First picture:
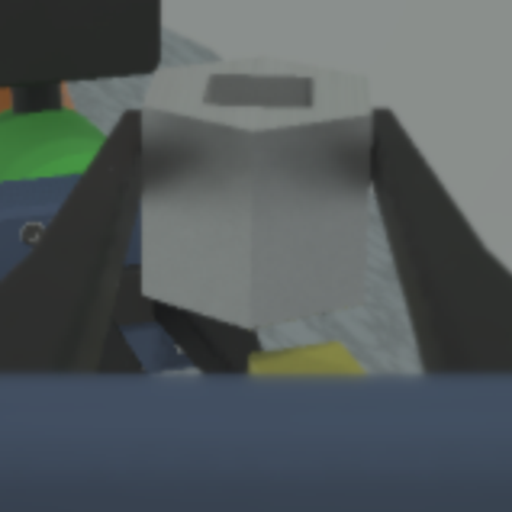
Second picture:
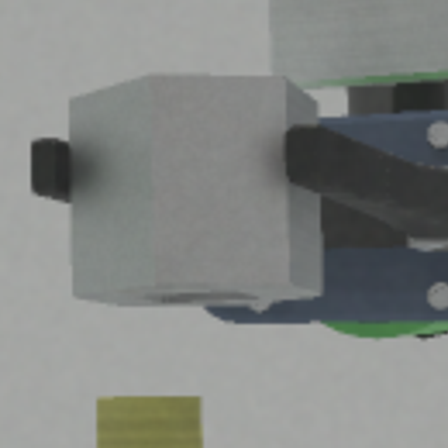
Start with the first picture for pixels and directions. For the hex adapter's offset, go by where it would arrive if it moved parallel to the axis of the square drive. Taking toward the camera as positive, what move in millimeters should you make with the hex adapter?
1 mm
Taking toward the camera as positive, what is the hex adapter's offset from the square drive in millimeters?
-1 mm
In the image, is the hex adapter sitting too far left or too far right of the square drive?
Left
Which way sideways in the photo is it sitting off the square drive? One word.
left
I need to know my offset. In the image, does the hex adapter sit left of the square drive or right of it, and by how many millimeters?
Left of it, 7 mm
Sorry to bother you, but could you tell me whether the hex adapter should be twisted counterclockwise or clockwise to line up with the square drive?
Counterclockwise
